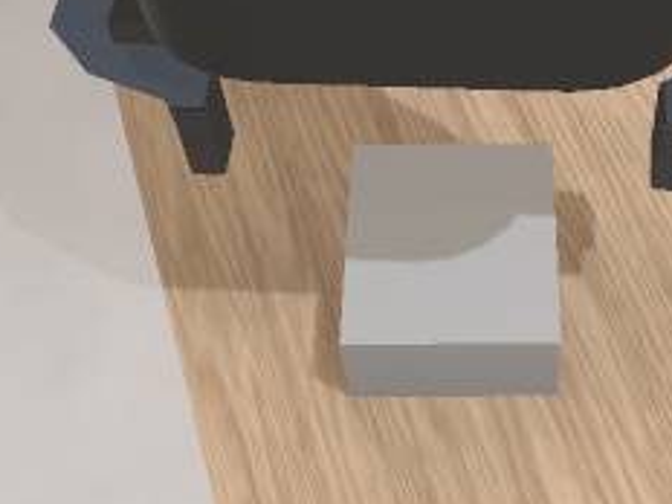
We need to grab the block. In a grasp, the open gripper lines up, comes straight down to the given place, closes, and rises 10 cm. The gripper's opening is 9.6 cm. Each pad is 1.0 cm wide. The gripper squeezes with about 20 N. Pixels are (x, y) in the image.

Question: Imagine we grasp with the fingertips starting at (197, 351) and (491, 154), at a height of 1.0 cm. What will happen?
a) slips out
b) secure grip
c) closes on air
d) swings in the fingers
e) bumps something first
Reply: a
